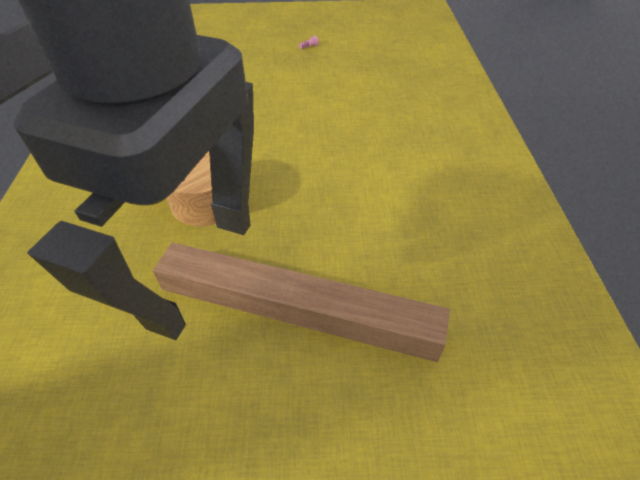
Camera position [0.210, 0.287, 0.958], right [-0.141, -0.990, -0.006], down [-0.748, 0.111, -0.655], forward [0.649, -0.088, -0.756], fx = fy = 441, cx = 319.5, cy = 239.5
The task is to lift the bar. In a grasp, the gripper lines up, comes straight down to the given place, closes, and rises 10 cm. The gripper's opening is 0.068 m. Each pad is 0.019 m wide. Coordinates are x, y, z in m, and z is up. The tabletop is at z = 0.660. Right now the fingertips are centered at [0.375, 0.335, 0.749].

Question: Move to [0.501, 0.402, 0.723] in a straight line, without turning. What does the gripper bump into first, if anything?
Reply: Nothing
